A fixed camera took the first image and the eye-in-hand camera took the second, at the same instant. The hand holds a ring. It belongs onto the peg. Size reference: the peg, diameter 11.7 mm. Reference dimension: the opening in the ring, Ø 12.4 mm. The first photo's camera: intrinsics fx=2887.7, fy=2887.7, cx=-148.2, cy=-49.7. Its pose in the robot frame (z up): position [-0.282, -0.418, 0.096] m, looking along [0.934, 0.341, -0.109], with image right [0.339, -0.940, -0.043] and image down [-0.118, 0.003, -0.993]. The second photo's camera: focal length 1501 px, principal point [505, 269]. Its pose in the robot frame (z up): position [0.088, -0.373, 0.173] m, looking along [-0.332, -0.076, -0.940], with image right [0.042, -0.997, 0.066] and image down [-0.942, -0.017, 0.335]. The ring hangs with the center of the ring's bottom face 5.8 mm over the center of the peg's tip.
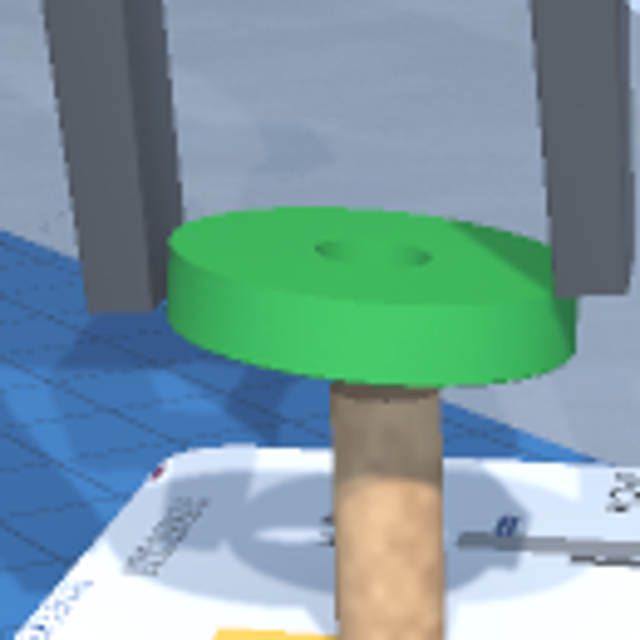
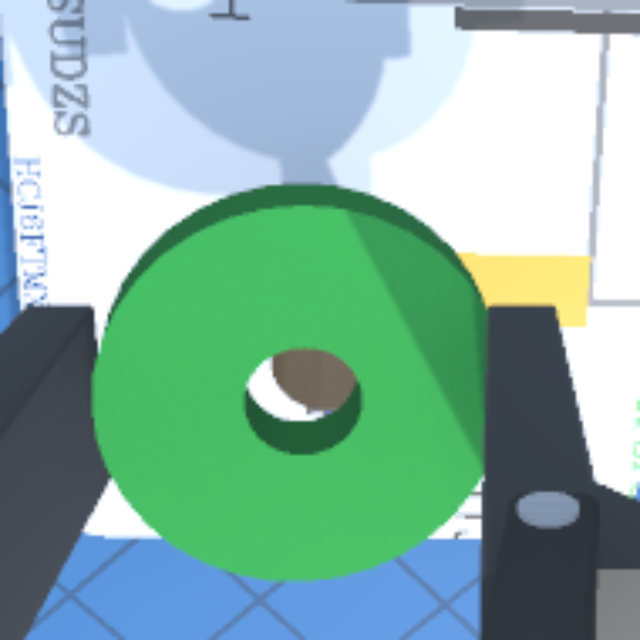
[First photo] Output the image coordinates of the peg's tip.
[385, 387]

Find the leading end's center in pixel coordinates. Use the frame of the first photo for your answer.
[368, 330]

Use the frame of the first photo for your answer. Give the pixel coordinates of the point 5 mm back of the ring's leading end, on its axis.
[371, 284]

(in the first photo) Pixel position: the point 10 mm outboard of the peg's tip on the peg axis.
[383, 296]

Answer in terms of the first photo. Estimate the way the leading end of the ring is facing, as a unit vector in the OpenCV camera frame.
[-0.04, 0.99, 0.14]

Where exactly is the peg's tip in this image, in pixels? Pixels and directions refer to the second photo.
[322, 363]

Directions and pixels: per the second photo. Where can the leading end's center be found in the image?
[301, 370]

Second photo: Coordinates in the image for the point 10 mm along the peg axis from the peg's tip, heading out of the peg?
[317, 399]

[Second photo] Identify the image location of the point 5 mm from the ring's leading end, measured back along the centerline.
[302, 388]

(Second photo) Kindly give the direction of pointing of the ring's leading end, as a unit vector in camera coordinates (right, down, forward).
[-0.15, -0.33, 0.93]

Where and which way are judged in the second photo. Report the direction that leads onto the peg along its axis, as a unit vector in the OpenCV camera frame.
[-0.07, -0.33, 0.94]

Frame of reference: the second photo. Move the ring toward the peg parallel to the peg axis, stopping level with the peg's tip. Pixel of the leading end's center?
[304, 350]

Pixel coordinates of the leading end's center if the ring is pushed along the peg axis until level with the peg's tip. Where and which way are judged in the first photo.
[369, 383]

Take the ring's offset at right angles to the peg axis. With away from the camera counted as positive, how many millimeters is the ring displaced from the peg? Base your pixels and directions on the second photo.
-1 mm

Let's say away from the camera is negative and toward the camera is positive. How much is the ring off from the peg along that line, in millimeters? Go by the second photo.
+1 mm

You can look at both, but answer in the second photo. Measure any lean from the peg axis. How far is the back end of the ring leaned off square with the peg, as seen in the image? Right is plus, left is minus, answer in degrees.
5°

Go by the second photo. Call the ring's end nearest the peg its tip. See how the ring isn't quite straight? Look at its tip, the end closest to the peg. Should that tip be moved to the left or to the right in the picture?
Right

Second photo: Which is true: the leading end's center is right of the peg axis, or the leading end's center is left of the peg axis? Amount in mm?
left, 2 mm

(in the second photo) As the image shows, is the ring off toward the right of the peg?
No
